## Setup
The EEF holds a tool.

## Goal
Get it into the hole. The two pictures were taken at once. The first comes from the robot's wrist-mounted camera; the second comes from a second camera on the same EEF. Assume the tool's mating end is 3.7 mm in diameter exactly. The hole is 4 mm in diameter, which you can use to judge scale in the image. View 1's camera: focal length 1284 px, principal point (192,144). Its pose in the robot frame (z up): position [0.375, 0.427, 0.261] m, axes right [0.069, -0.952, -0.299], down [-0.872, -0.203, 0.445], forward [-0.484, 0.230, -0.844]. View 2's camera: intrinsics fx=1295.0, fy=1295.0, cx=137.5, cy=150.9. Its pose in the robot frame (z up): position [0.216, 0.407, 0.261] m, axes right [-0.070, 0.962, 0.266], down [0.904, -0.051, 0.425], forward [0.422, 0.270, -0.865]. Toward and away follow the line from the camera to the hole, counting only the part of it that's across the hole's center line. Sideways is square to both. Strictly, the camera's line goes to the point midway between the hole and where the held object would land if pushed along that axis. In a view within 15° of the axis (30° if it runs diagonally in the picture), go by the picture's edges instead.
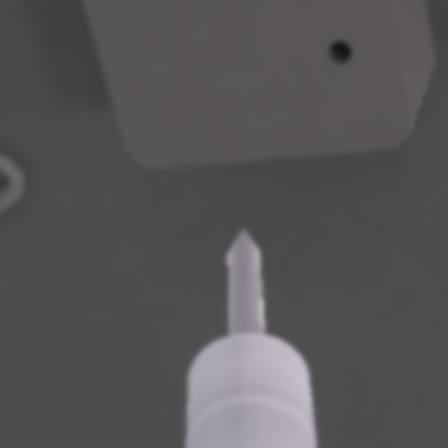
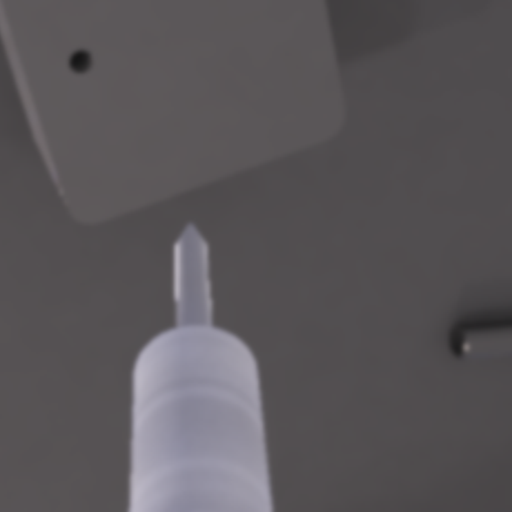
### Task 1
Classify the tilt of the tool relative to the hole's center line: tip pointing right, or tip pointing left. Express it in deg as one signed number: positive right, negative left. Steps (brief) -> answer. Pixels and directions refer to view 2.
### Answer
Tip at (190,225)
30 mm back along its center line: (195,375)
If it were straight, that would be at (279,365)
The difference has a component of 80.5 px left
At about 9.5 px/mm, that's 80.5 / 9.5 = 8.5 mm
Its tail end leans asin(8.5 / 30) = 16° that way, so its tip points right
Final answer: 16
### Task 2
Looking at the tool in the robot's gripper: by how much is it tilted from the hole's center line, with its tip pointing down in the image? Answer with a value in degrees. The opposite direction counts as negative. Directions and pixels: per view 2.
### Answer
-1
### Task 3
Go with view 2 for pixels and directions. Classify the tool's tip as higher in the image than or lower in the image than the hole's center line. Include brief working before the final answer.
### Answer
Tip at (190,225), hole at (81,61)
Gap along the axis ≈ 56.1 mm
Pushed straight in, it lands at (84,57)
Its miss has a component of 4.2 px up in the image
Scale that way ≈ 5.85 px/mm
Offset = 4.2 / 5.85 = 0.7 mm
Final answer: higher
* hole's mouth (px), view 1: (339,52)
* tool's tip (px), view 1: (243,231)
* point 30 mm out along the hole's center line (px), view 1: (296,134)
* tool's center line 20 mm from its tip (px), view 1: (246,325)
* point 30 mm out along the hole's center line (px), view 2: (130,140)
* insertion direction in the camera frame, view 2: [-0.27, -0.43, 0.87]
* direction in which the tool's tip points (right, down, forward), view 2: [0.02, -0.45, 0.89]
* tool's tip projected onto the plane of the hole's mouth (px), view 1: (336,56)
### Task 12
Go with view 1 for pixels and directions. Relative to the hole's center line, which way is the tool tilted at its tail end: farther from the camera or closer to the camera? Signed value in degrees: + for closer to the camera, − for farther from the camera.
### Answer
7
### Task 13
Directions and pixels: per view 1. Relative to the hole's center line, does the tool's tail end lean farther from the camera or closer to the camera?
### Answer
closer
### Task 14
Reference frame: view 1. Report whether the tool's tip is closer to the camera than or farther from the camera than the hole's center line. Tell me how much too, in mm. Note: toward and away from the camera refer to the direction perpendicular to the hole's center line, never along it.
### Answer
0.8 mm farther
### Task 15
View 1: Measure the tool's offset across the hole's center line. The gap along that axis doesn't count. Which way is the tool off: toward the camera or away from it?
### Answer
Away from the camera, 0.8 mm.
